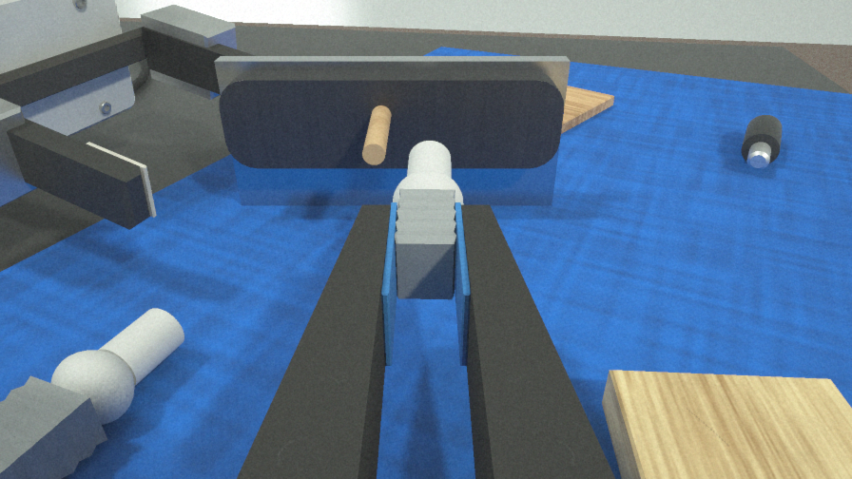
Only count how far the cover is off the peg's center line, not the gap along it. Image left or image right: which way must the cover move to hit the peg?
Image left
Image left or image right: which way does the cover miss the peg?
Image right
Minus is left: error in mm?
15.8 mm
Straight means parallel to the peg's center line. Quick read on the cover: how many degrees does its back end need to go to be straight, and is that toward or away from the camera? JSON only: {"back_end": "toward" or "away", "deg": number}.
{"back_end": "toward", "deg": 6}
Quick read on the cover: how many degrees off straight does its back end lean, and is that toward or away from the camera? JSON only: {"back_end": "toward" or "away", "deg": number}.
{"back_end": "away", "deg": 6}
